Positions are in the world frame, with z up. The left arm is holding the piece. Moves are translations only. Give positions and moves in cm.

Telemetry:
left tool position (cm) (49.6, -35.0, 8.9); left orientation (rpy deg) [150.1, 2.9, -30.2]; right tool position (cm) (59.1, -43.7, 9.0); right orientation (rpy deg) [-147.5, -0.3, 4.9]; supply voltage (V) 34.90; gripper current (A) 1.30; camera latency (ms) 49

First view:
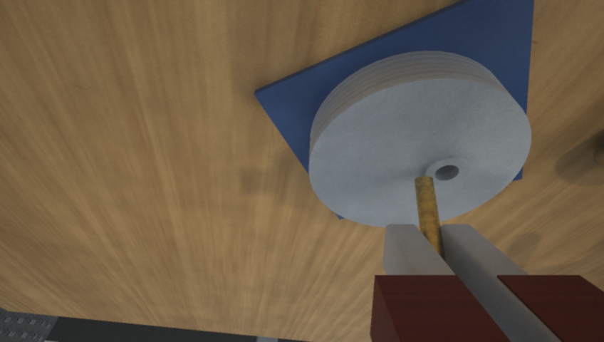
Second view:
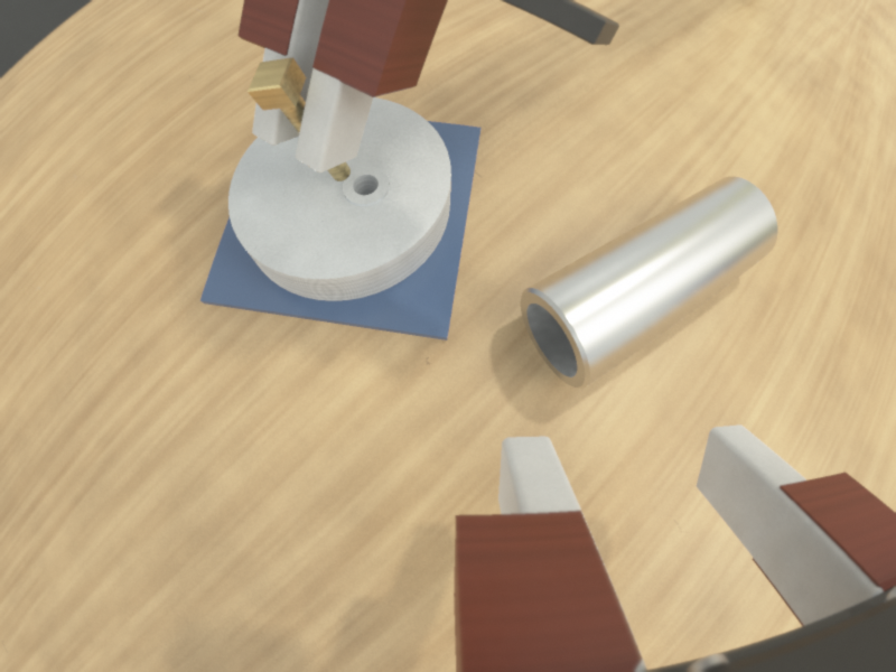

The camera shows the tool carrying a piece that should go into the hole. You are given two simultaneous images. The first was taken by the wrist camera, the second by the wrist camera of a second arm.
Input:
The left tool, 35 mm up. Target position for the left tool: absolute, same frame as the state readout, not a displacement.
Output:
(49.6, -35.0, 12.4)
